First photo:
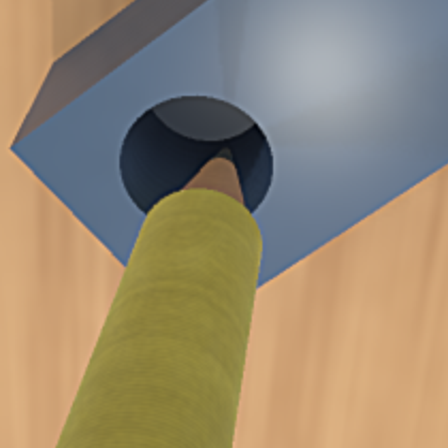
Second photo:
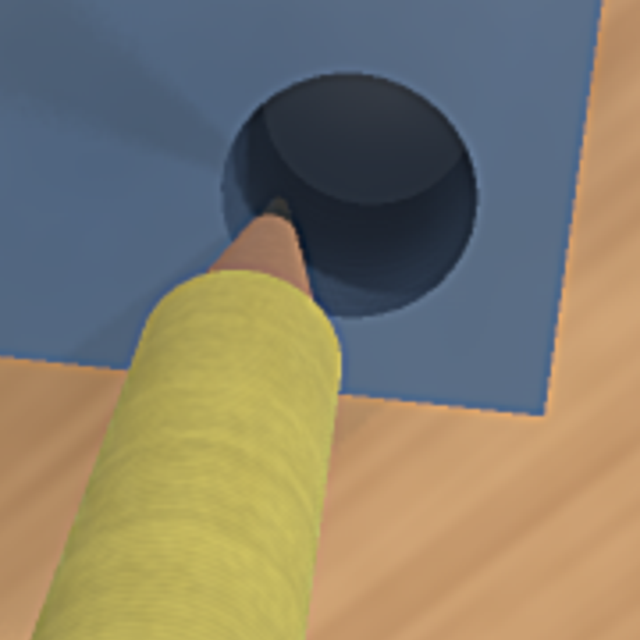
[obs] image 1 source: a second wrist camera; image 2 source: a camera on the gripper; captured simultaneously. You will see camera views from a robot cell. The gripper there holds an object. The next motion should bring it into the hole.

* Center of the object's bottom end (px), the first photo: [225, 152]
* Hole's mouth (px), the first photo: [196, 166]
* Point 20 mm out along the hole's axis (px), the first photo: [185, 245]
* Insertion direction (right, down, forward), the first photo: [-0.03, -0.44, 0.90]
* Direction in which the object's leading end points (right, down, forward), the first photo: [0.03, -0.38, 0.92]
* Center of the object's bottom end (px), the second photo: [278, 205]
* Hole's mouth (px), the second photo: [349, 197]
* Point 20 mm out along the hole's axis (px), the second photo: [329, 289]
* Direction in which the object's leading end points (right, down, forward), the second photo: [0.03, -0.38, 0.92]
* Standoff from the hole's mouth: 2.9 mm
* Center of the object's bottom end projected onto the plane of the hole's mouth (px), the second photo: [282, 194]
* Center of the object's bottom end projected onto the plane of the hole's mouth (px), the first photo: [226, 143]

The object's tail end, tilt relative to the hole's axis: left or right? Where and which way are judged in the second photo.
Right

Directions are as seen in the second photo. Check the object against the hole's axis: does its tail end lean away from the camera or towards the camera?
Away

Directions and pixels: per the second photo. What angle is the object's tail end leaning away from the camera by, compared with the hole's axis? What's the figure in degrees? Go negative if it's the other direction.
4.7

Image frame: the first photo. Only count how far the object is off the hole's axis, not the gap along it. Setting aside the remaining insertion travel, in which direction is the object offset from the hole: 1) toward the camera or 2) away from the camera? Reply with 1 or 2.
1

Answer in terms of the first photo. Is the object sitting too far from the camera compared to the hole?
No

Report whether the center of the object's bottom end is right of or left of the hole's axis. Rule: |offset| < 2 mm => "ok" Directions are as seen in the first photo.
Right
